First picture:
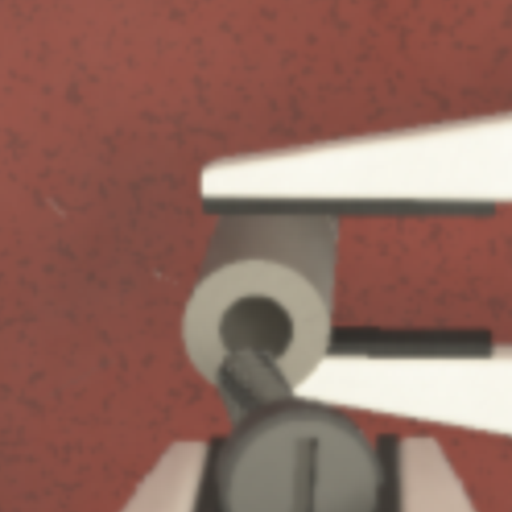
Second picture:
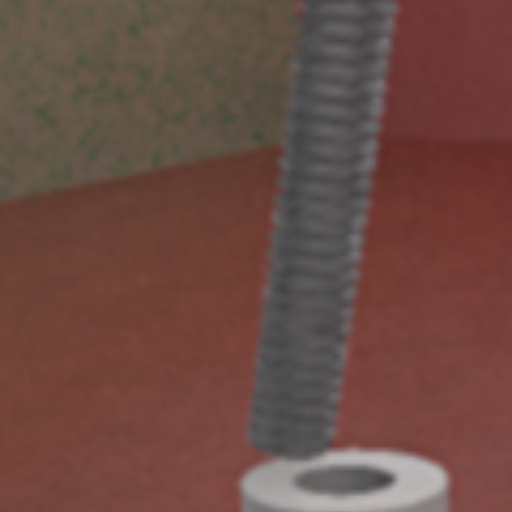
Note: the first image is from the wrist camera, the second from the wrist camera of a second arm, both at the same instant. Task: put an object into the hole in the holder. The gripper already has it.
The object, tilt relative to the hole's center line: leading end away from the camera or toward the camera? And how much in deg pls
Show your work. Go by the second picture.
If it were straight, the object would be seen about 74° from end-on
It's seen about 64° from end-on
Its back end leans 74 - 64 = 10° toward the camera, so its leading end points away from the camera
Answer: 10° away

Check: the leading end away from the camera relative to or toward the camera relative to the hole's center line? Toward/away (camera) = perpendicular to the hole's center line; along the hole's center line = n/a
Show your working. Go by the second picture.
The second picture: leading end at (289, 442), hole at (344, 480)
The first picture: leading end at (247, 376), hole at (256, 330)
Let g be the gap along the axis, d the offset away from the second picture's camera, and s the offset to the right in the second picture
s ≈ -4.8 mm
In the second picture it looks 3.5 mm out along the axis: 0.95 g + 0.3 d = 3.5
In the first picture it looks 0.1 mm across the axis (right is positive): -0.96 d - 0.28 s = 0.1
Solving: g = 3.3 mm, d = 1.3 mm
Answer: Away

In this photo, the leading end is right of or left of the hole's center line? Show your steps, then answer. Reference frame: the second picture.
Leading end at (289, 442), hole at (344, 480)
Gap along the axis ≈ 3.3 mm
Pushed straight in, it lands at (290, 477)
Its miss has a component of 53.8 px left
Scale that way ≈ 11.27 px/mm
Offset = 53.8 / 11.27 = 4.8 mm
Answer: Left

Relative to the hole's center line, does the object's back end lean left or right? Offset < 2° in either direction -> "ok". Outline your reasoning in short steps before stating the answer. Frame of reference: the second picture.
Leading end at (289, 442)
30 mm back along its center line: (333, 116)
If it were straight, that would be at (279, 101)
The difference has a component of 54.1 px right
At about 12.05 px/mm, that's 54.1 / 12.05 = 4.5 mm
Its back end leans asin(4.5 / 30) = 9° that way, so its leading end points left
Answer: Right
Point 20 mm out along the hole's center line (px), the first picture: (244, 387)
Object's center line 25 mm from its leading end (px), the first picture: (268, 419)
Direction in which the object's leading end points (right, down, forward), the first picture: [-0.17, -0.08, 0.98]
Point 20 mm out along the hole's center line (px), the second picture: (339, 258)
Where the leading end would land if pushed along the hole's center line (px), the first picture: (249, 367)
